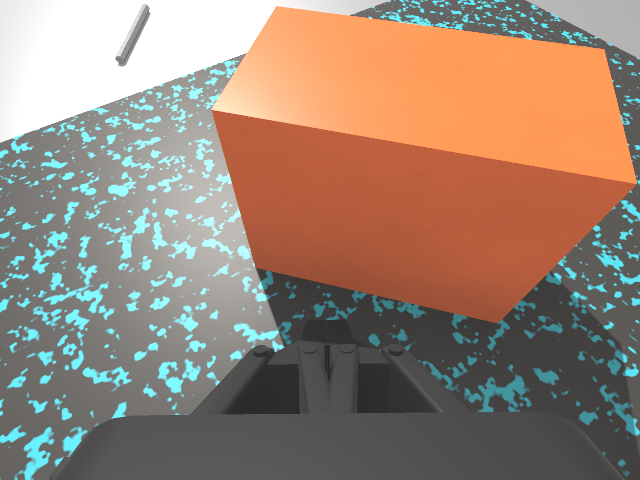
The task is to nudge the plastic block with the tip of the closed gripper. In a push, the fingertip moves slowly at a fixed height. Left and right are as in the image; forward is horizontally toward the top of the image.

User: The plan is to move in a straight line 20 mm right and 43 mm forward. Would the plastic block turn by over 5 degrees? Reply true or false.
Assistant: false

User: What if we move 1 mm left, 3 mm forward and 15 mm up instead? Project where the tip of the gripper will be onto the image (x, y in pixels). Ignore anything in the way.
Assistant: (322, 322)

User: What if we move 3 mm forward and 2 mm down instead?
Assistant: (326, 338)
